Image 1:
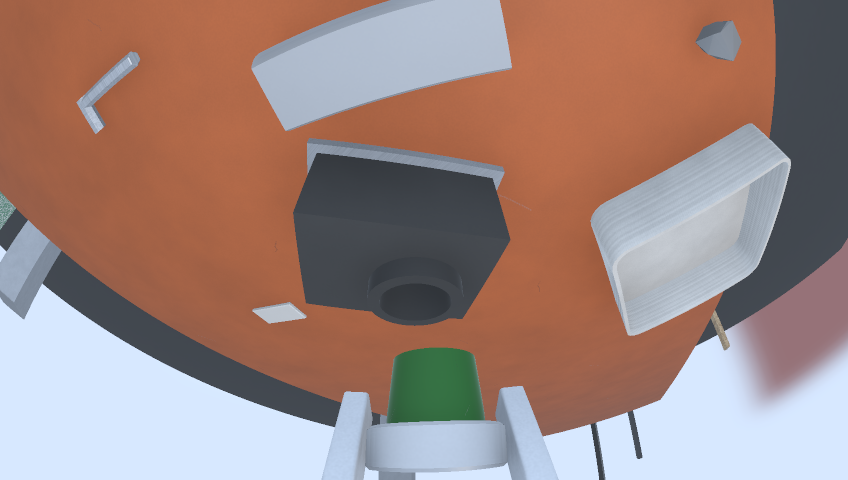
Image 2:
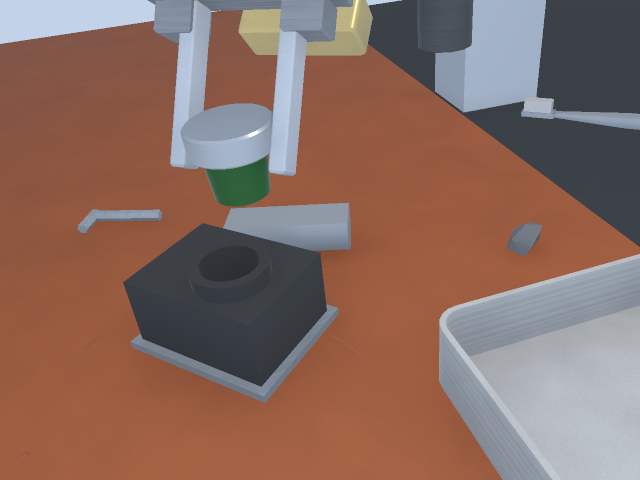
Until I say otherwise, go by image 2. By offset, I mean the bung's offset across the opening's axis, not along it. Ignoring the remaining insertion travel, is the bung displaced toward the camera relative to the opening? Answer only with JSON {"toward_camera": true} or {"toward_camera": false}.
{"toward_camera": false}
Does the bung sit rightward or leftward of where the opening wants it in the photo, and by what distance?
Rightward, 12 mm
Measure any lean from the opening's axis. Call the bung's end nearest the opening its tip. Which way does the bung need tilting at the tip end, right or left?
Left
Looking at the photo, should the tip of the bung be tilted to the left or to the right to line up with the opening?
To the left.
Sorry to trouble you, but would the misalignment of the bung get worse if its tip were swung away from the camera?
Yes
